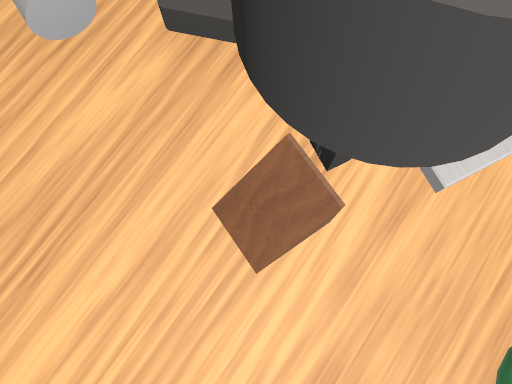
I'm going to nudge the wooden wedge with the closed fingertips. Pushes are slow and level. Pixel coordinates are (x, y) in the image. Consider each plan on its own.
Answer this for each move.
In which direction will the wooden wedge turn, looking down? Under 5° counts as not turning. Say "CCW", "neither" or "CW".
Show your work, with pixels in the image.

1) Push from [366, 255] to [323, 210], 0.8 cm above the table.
Center of mass: [282, 202]
Looking along the push, its line passes 1.2 cm right of the center of mass.
Pushing on the right turns it counterclockwise.
Answer: CCW

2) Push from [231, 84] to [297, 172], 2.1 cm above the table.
Center of mass: [282, 202]
Looking along the push, its line passes 1.2 cm left of the center of mass.
Pushing on the left turns it clockwise.
Answer: CW
